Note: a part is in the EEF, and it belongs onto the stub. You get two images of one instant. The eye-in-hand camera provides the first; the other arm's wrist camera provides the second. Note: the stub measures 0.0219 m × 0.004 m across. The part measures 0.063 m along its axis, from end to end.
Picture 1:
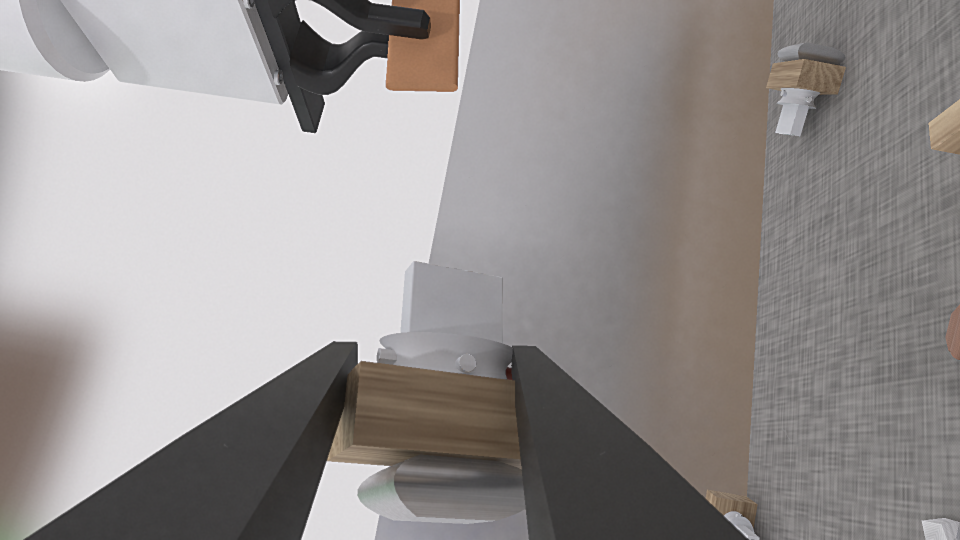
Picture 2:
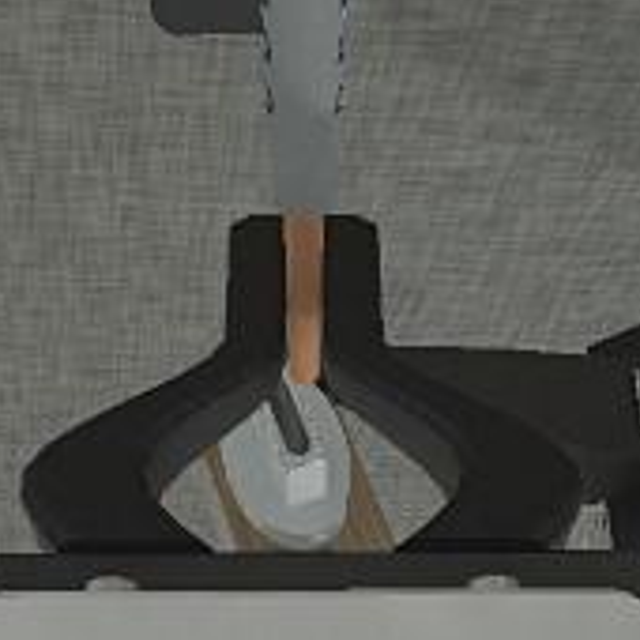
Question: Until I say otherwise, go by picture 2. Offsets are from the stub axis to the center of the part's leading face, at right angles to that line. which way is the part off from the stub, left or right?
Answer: left
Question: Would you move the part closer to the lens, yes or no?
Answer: Yes
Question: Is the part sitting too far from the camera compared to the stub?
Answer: Yes
